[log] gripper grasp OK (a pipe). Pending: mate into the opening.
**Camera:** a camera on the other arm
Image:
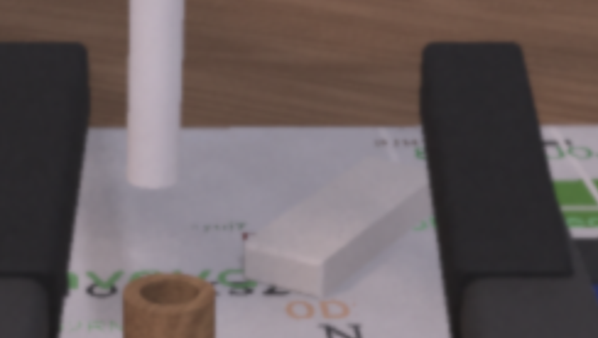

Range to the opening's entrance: 27.9 cm
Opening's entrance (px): [169, 292]
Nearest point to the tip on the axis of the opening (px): [170, 181]
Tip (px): [152, 178]
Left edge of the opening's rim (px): [139, 292]
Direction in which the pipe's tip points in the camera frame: [-0.04, 0.95, 0.30]

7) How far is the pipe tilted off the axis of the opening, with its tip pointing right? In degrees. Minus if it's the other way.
-1
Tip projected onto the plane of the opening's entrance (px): [151, 289]
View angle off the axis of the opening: 65°
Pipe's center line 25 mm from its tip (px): [156, 8]
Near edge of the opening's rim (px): [169, 305]

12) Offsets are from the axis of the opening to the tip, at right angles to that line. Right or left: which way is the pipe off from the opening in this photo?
It's off to the left.

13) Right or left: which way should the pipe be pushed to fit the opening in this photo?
It should be pushed to the right.
